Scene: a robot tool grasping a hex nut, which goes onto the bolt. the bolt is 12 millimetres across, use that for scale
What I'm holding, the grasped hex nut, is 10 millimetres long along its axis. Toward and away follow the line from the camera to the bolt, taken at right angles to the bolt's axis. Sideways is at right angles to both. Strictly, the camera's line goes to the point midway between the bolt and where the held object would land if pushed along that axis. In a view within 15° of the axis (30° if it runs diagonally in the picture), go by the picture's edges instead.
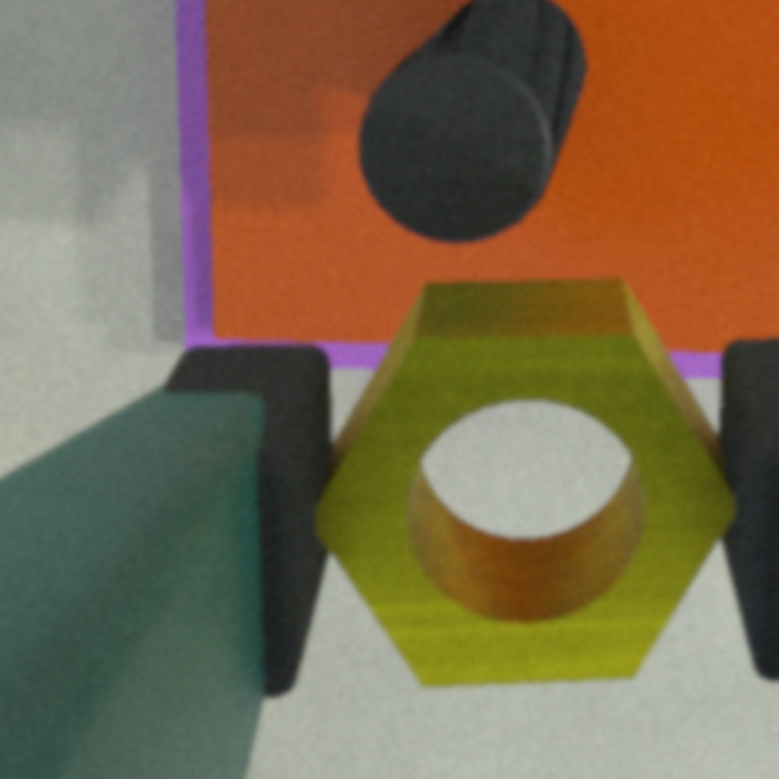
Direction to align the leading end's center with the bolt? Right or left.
Left
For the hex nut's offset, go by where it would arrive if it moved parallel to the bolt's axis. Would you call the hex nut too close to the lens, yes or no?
No
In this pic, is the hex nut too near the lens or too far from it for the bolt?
Too far
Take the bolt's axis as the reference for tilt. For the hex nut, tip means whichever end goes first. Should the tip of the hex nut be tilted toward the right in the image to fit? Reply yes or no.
yes
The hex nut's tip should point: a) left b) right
b
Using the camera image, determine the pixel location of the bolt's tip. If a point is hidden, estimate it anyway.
[453, 151]
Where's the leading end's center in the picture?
[526, 438]
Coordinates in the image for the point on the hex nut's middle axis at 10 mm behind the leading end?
[526, 512]
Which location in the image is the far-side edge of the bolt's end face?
[419, 238]
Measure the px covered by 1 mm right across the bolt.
17.1
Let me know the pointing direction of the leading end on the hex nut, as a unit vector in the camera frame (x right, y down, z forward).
[-0.09, -0.20, 0.98]
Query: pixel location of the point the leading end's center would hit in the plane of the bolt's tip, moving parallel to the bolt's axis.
[534, 406]
